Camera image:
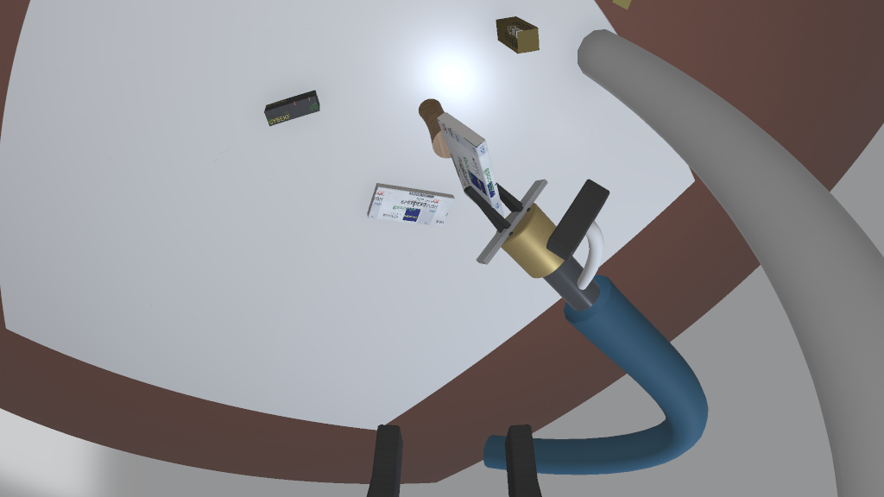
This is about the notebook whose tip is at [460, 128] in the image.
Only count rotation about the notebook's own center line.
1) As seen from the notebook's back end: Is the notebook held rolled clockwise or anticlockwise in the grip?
Anticlockwise

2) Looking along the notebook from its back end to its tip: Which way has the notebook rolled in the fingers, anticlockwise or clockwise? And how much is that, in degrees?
Anticlockwise, 12 degrees

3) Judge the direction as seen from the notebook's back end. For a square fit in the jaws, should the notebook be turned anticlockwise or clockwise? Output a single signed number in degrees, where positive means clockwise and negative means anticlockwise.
12
